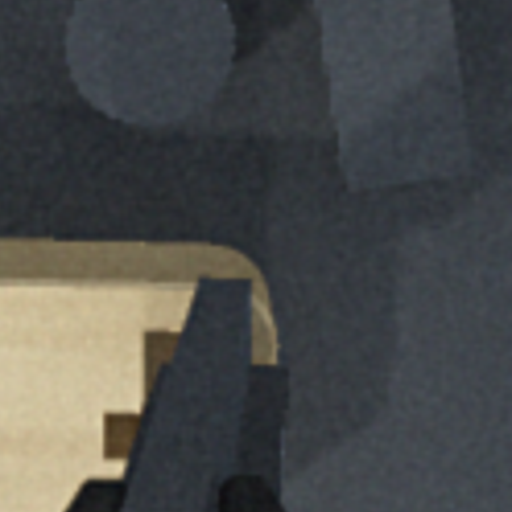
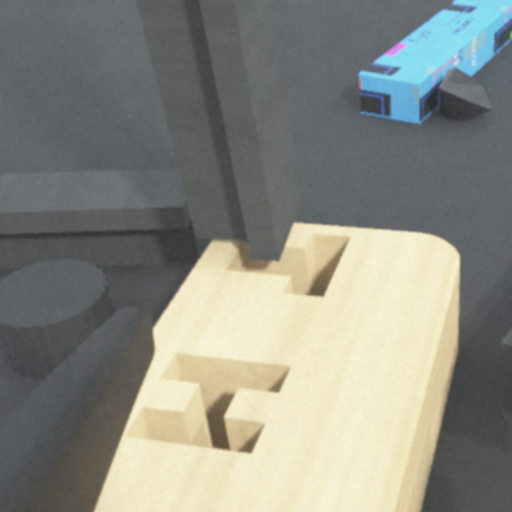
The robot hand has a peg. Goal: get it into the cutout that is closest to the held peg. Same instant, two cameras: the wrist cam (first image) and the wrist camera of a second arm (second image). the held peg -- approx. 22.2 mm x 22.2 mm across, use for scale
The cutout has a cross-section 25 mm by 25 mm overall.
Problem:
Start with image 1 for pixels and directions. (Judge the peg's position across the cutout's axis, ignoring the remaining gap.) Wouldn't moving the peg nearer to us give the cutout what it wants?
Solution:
No

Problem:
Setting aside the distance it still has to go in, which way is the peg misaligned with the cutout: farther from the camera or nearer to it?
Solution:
Nearer

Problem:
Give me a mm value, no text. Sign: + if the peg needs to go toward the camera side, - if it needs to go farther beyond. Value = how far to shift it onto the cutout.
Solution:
-11

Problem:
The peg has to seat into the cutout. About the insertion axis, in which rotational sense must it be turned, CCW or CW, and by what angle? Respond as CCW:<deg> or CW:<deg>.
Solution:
CW:2

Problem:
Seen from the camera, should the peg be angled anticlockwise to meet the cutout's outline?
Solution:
No

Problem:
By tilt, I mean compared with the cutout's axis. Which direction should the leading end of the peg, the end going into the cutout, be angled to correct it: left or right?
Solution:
left

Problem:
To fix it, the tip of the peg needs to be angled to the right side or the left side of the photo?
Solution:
It needs to be angled to the left side.

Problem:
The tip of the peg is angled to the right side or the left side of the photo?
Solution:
It is angled to the right side.

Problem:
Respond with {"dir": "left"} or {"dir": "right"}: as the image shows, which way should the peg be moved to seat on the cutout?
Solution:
{"dir": "left"}

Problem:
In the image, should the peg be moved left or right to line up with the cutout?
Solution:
Left

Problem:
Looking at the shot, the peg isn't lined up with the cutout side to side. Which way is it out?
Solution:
Right
